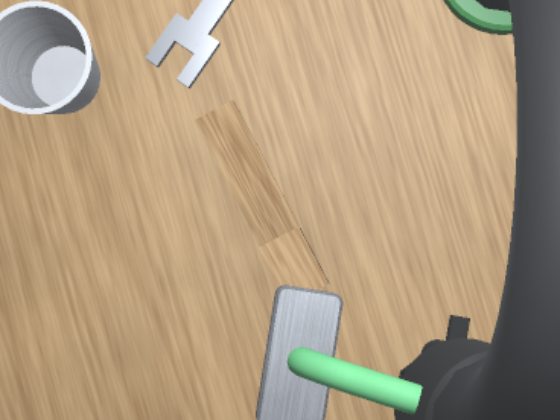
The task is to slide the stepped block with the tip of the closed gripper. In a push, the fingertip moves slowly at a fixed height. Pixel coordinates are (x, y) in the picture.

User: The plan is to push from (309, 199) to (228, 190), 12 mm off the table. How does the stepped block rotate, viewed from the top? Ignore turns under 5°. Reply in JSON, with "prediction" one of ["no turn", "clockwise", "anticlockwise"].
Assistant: {"prediction": "anticlockwise"}
